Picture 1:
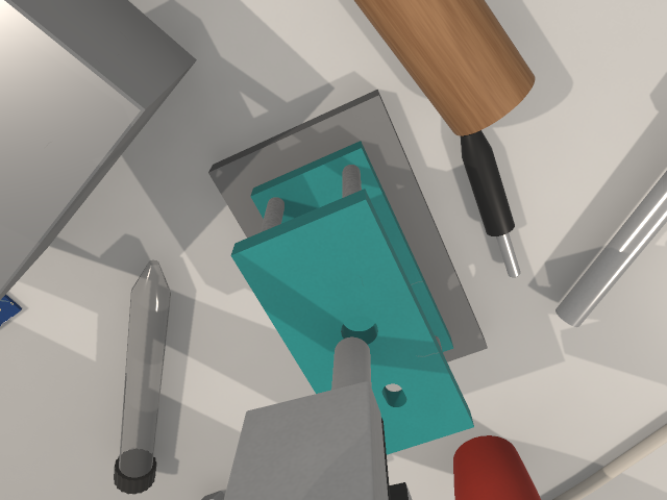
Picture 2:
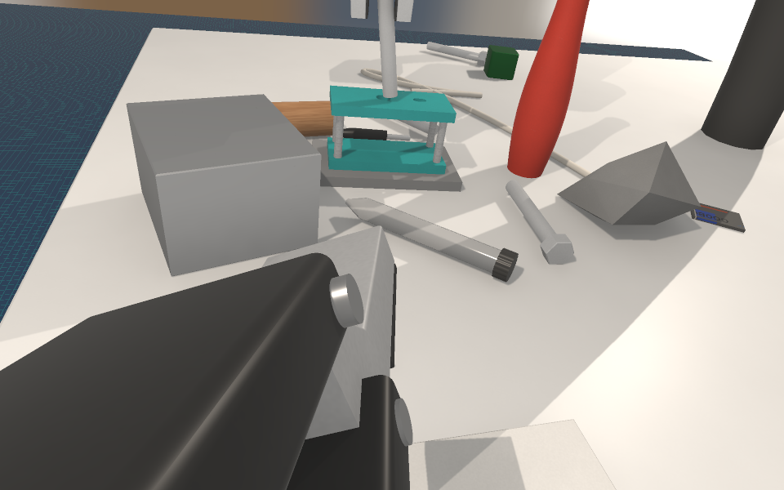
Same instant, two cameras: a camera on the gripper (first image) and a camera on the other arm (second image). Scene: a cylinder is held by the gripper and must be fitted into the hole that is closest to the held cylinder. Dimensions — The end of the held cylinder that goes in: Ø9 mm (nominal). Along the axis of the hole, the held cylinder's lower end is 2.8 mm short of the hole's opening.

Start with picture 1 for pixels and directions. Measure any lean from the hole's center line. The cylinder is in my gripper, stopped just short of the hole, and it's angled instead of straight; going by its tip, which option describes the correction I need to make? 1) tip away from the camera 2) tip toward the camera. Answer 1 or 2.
2
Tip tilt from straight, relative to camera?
9.4° away from the camera.
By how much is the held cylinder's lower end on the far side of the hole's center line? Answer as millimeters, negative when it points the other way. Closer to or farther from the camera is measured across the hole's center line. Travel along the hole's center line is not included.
5
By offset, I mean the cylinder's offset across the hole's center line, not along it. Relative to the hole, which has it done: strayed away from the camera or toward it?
away
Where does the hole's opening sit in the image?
(359, 331)
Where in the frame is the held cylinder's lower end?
(352, 353)
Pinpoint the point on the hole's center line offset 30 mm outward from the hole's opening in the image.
(363, 415)
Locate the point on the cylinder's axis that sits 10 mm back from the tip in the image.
(351, 373)
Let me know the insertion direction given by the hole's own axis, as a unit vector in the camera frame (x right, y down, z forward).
[0.02, -0.47, 0.88]
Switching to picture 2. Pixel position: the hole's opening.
(383, 97)
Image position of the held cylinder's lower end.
(390, 95)
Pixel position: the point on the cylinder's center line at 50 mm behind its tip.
(385, 7)
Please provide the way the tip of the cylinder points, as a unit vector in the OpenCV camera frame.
[0.05, 0.84, 0.54]
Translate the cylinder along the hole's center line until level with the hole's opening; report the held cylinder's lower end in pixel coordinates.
(389, 100)
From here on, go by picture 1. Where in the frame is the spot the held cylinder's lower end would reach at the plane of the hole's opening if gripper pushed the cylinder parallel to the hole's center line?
(352, 346)
